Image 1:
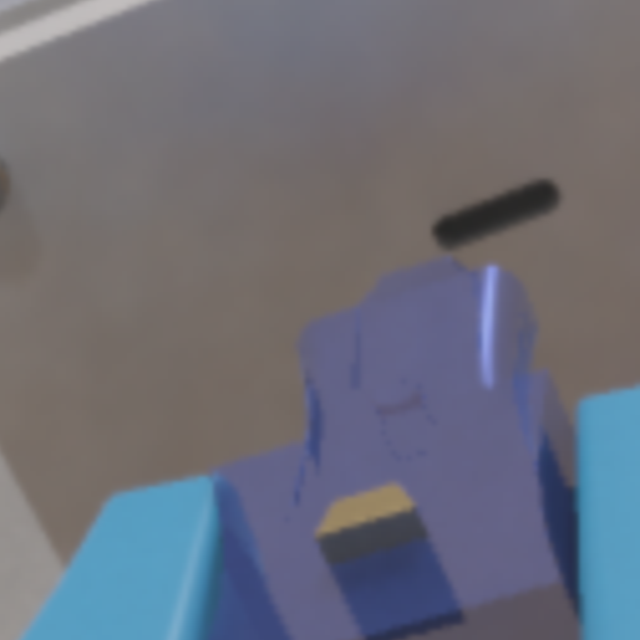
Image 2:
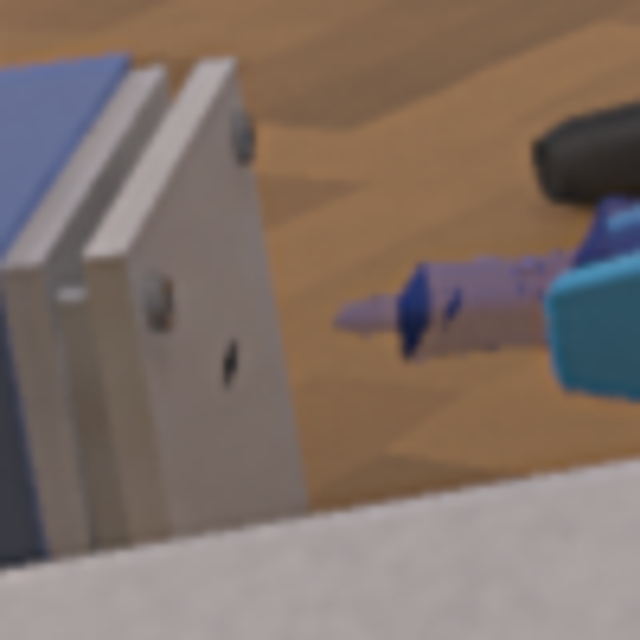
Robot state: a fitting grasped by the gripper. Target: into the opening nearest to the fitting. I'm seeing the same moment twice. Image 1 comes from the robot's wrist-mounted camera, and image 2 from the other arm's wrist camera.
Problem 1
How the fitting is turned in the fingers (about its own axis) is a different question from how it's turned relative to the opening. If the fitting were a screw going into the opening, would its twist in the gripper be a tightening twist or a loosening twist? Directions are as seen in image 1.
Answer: It would be a loosening twist of 6 degrees.
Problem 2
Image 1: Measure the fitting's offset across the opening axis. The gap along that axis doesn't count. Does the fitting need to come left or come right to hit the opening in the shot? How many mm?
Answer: Right, 4.7 mm
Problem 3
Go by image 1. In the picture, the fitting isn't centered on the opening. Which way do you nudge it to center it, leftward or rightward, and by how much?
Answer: Rightward, 4.7 mm
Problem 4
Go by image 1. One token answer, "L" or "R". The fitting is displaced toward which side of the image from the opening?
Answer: L
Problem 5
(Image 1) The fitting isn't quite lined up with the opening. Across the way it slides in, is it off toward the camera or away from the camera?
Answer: toward
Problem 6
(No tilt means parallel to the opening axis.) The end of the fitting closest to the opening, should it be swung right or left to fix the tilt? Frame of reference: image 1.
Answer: It should be swung left.
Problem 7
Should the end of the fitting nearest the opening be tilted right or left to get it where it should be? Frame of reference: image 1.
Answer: left
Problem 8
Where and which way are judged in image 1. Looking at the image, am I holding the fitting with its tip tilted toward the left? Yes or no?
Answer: No
